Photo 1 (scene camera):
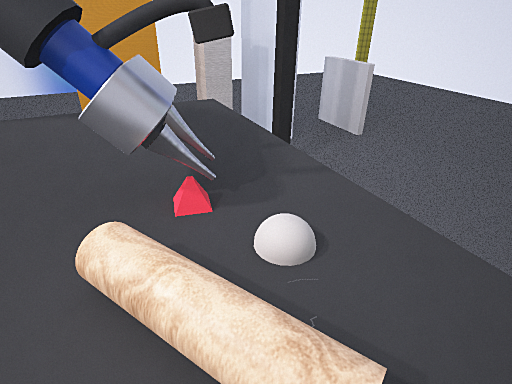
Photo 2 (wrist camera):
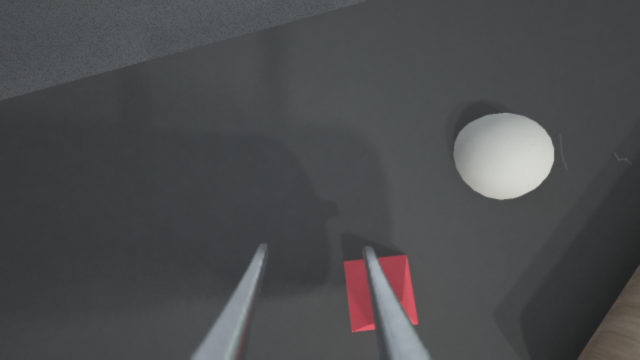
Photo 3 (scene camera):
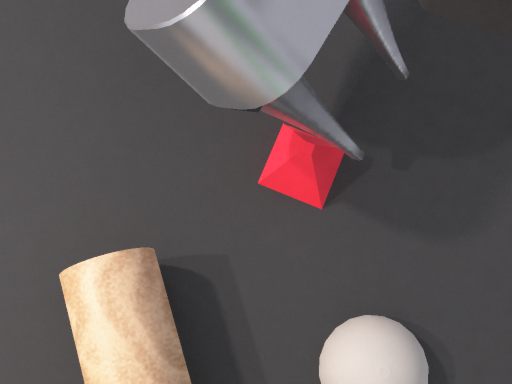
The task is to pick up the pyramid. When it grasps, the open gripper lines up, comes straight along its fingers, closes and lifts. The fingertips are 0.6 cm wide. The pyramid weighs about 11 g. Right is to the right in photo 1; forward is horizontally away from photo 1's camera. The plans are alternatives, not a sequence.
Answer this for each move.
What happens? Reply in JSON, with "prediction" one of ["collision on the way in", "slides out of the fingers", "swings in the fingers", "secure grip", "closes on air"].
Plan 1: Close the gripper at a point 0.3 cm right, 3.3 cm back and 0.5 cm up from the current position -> {"prediction": "closes on air"}
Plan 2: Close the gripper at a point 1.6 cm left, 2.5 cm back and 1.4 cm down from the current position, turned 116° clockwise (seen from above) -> {"prediction": "slides out of the fingers"}
